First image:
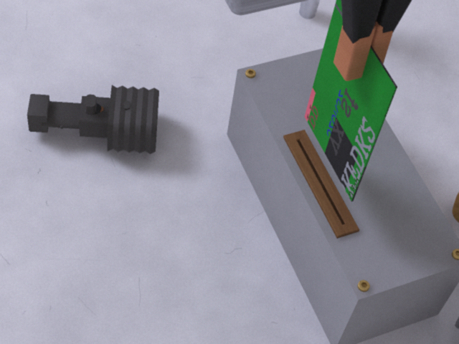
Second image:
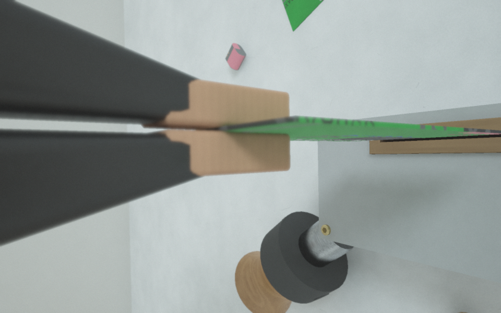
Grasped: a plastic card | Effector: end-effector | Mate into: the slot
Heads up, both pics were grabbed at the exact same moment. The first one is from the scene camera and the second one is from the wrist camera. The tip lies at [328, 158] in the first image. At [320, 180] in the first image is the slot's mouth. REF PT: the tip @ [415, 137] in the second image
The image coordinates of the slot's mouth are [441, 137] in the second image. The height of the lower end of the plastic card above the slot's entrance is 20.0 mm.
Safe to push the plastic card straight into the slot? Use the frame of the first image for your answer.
Yes. It's lined up and straight, so guide it straight in.

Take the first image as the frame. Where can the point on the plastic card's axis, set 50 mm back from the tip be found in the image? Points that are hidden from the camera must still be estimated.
[348, 93]

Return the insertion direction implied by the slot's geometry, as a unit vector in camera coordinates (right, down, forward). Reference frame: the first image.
[-0.10, 0.57, 0.82]

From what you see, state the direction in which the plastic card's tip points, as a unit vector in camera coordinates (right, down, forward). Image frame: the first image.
[-0.10, 0.57, 0.82]

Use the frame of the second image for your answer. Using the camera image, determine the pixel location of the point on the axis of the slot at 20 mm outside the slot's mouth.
[415, 136]

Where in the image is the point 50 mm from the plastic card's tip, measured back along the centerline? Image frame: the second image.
[321, 134]

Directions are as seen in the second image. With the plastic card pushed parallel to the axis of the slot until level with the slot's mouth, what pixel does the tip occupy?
[441, 137]

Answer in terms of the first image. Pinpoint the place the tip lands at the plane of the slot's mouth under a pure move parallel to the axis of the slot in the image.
[320, 180]
